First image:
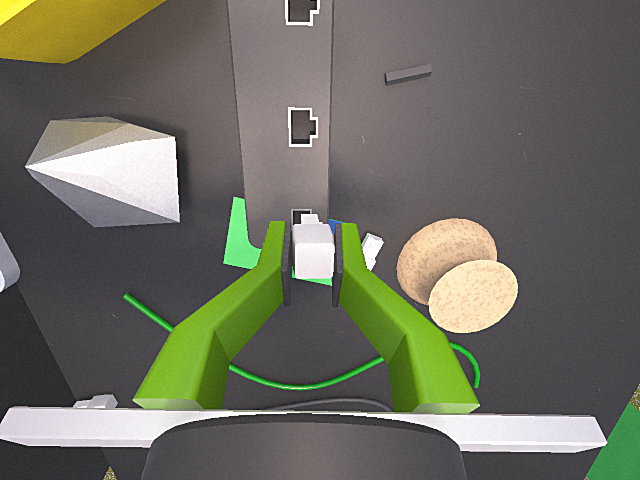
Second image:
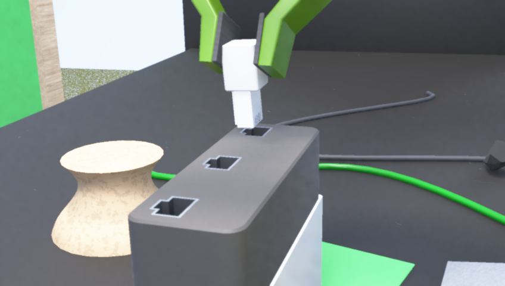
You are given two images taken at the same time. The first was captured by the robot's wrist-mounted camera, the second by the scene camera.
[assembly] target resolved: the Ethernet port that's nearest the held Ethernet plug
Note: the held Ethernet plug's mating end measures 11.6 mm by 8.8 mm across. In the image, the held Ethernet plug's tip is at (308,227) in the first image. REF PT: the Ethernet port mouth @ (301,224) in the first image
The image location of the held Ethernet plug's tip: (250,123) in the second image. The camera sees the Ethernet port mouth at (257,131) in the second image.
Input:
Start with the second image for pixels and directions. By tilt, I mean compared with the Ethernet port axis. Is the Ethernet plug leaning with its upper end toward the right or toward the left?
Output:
Its upper end is leaning toward the left.
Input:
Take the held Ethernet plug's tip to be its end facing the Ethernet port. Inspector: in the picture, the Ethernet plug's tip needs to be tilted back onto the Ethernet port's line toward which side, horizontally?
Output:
Left
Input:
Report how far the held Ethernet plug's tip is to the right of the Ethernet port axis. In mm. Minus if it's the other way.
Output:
-3
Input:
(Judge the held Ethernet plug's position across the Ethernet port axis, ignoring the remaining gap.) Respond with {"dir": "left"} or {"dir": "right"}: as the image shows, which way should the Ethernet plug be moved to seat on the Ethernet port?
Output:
{"dir": "right"}
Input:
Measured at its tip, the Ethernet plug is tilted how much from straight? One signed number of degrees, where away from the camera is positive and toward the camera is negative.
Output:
+2.0°
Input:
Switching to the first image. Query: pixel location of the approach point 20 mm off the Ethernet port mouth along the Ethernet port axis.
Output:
(300,244)
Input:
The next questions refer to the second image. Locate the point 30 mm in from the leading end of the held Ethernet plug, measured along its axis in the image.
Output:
(243,49)
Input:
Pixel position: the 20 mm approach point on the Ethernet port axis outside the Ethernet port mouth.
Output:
(256,82)
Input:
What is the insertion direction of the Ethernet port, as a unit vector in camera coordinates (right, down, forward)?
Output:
[0.02, 0.95, 0.30]
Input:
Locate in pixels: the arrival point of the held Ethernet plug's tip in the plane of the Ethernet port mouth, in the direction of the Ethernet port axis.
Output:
(250,131)
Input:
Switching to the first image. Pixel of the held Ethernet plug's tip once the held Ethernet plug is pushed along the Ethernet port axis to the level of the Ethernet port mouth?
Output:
(308,224)
